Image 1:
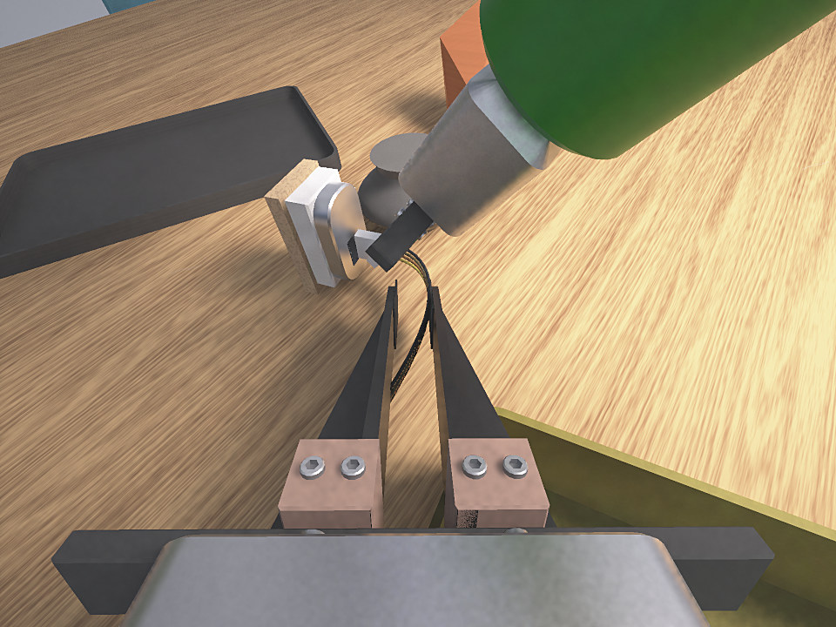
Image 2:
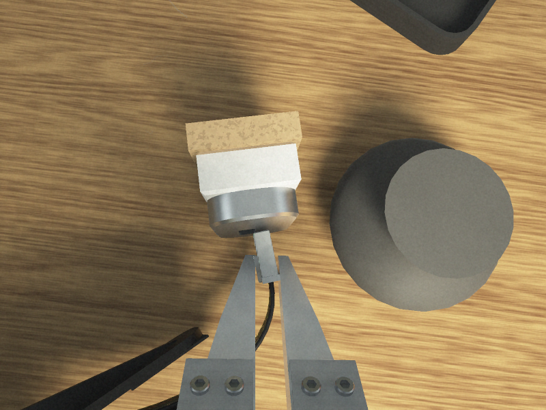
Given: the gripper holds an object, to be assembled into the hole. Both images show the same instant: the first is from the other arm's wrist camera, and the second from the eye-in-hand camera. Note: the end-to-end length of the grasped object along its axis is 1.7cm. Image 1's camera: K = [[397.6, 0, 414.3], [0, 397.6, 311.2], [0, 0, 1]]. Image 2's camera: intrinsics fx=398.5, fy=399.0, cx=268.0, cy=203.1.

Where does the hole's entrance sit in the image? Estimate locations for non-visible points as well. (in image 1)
(353, 251)
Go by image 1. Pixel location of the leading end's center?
(358, 243)
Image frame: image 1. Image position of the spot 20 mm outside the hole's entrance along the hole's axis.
(389, 259)
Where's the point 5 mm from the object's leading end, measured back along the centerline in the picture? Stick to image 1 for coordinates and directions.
(367, 245)
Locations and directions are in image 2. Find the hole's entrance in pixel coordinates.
(247, 232)
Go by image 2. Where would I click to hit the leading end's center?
(260, 232)
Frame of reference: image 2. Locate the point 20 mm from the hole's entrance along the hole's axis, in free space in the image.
(254, 288)
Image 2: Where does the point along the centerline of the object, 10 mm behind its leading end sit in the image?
(266, 260)
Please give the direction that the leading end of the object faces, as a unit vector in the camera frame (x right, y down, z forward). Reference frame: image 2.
[-0.21, -0.97, 0.10]
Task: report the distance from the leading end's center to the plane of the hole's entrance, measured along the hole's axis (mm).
1
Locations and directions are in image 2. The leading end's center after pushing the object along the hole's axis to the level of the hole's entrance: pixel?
(260, 229)
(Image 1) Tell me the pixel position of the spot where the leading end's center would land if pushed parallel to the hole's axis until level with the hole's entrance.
(356, 243)
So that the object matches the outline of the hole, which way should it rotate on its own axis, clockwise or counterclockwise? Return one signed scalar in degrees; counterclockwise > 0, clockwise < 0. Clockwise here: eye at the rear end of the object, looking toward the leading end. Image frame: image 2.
0
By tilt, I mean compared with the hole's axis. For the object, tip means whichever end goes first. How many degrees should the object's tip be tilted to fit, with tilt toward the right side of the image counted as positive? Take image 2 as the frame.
4°
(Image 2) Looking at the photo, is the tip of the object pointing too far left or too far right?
It's pointing too far left.
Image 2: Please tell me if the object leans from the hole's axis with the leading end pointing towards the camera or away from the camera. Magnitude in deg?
4° towards
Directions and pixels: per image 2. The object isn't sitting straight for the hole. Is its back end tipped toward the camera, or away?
Away
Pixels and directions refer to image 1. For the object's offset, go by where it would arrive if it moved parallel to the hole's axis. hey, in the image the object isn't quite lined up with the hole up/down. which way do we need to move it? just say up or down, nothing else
down
